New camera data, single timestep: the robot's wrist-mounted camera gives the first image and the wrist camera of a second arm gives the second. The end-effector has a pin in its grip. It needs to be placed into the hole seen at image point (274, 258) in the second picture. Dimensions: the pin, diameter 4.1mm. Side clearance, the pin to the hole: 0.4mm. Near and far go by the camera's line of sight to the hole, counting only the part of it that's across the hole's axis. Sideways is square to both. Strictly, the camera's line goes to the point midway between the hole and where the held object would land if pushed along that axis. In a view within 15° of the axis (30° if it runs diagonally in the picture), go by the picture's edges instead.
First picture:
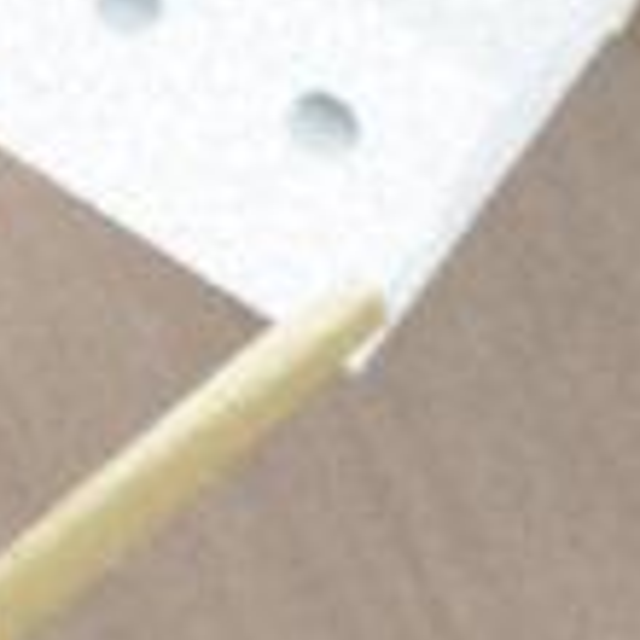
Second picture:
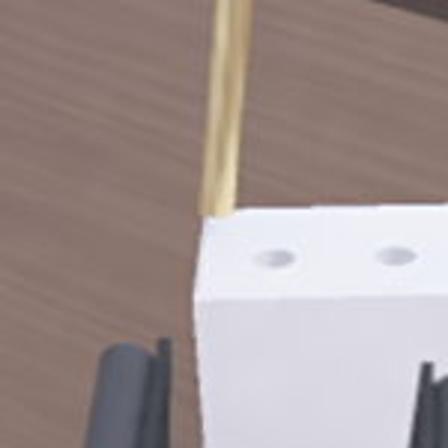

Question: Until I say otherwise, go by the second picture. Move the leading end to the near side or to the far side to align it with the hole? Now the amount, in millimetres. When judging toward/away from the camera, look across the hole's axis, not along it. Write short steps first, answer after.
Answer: The second picture: leading end at [215, 211], hole at [274, 258]
The first picture: leading end at [358, 304], hole at [322, 126]
Let g be the gap along the axis, d the offset away from the second picture's camera, and s the offset to the right in the second picture
s ≈ -6.5 mm
In the second picture it looks 5.7 mm out along the axis: 0.89 g + 0.45 d + 0.01 s = 5.7
In the first picture it looks 6.6 mm out along the axis: 0.53 g + 0.82 d + 0.2 s = 6.6
Solving: g = 2.4 mm, d = 8.1 mm
Answer: near side, 8.1 mm
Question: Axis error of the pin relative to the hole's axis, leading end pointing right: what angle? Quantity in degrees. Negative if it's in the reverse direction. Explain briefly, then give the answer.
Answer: Leading end at [215, 211]
20 mm back along its center line: [230, 44]
If it were straight, that would be at [203, 46]
The difference has a component of 26.4 px right
At about 9.07 px/mm, that's 26.4 / 9.07 = 2.9 mm
Its back end leans asin(2.9 / 20) = 8° that way, so its leading end points left
Answer: -8
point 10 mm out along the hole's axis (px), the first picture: [261, 198]
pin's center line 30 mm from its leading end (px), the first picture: [85, 535]
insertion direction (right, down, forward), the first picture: [0.43, -0.32, 0.84]
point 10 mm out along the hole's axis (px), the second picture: [270, 177]
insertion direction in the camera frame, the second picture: [0.02, 0.83, 0.55]
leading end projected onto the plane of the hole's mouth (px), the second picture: [216, 230]
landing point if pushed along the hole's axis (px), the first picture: [371, 287]
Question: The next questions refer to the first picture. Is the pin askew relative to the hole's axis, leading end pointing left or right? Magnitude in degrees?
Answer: right, 8°
